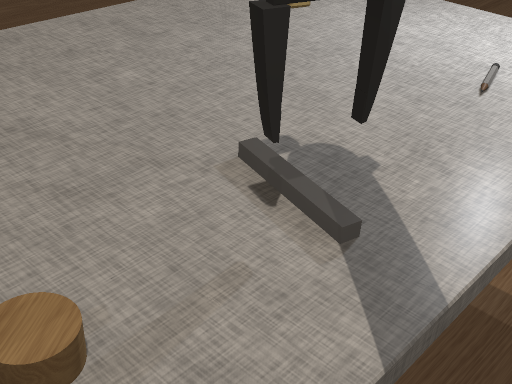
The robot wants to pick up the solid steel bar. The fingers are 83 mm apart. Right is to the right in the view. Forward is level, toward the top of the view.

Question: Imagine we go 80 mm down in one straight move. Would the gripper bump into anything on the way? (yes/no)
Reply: yes
